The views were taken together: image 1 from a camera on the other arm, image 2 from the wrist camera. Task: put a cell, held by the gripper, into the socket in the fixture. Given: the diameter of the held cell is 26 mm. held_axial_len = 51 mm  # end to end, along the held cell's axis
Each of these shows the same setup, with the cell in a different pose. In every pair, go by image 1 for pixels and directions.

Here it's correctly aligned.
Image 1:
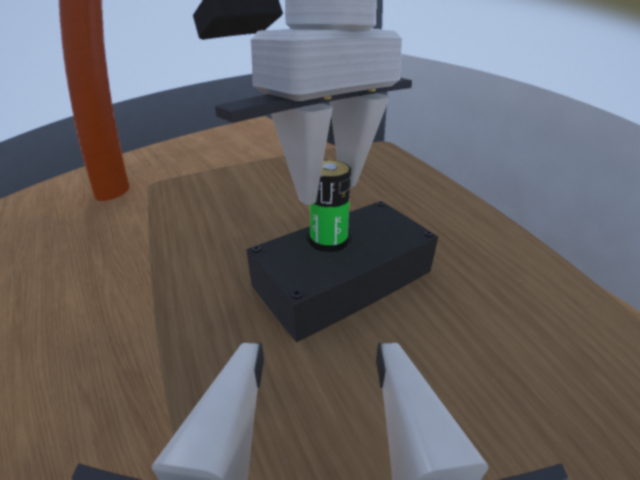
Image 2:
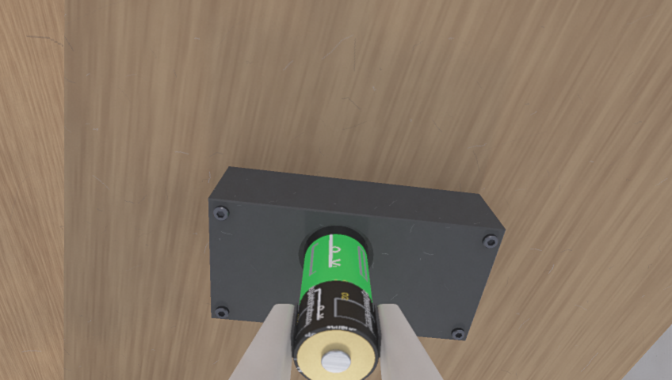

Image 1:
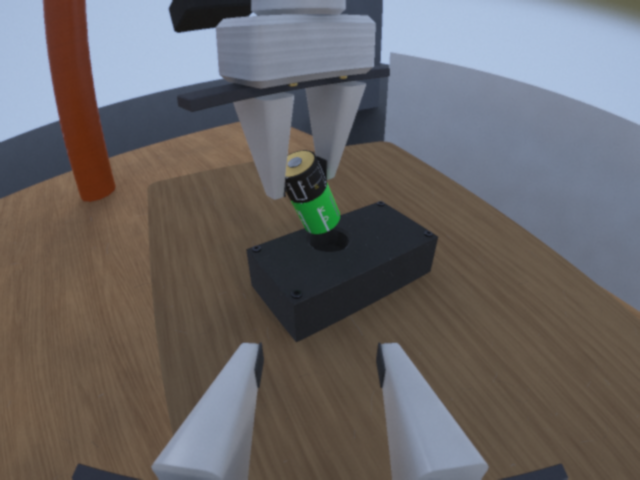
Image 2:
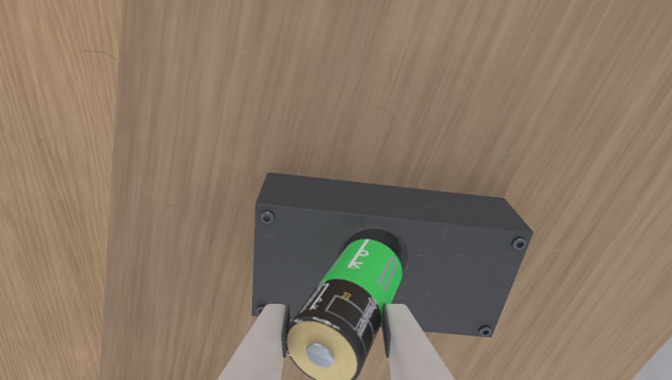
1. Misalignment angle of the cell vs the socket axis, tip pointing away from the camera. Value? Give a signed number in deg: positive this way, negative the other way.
+14
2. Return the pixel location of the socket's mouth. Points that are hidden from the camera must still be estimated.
(328, 238)
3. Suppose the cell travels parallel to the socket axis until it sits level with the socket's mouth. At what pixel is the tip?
(321, 236)
